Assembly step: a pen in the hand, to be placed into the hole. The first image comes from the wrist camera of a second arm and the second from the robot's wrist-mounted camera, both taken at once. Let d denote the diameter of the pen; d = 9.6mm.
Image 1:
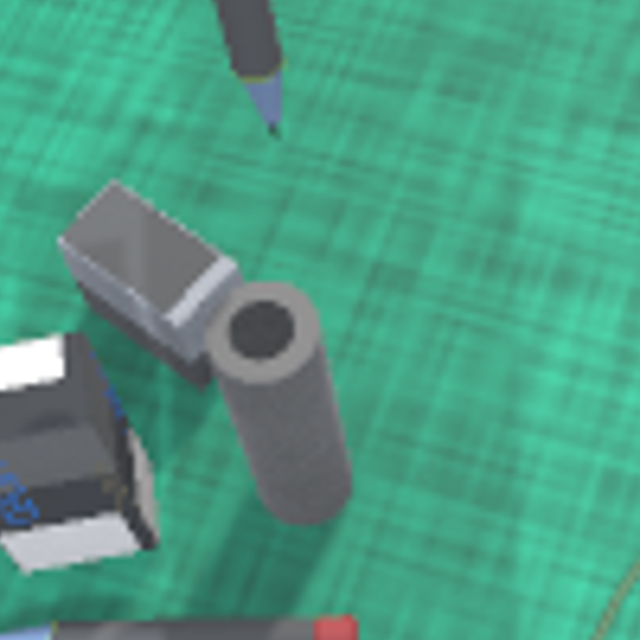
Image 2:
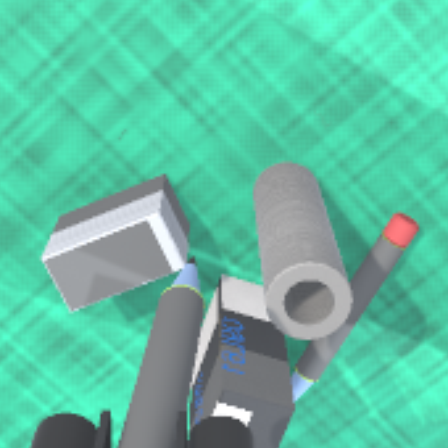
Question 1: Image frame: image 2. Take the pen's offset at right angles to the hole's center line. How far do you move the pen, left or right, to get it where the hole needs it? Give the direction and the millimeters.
26.9 mm right
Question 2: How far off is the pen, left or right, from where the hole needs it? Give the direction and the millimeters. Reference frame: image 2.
26.9 mm left
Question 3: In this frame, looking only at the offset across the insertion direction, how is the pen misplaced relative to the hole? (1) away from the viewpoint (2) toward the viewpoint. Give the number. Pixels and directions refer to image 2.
2
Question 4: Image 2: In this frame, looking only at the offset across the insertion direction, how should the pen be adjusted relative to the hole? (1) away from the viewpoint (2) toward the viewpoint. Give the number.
1
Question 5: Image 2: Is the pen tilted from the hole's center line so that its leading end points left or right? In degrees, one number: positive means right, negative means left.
5
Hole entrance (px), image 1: [261, 330]
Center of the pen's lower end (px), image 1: [277, 138]
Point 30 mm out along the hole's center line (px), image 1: [237, 248]
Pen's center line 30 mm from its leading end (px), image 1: [250, 33]
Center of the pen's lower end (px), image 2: [193, 257]
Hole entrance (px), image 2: [309, 302]
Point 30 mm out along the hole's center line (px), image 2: [323, 370]
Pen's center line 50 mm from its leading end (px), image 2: [163, 385]
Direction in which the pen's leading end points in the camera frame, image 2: [0.08, -0.34, 0.94]
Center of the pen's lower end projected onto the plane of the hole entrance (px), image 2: [194, 233]
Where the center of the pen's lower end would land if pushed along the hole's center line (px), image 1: [285, 176]
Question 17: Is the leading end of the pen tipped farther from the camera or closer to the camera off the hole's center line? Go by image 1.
Closer
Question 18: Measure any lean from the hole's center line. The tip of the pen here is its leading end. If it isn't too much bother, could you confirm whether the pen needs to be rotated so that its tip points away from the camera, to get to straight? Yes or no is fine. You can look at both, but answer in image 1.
Yes
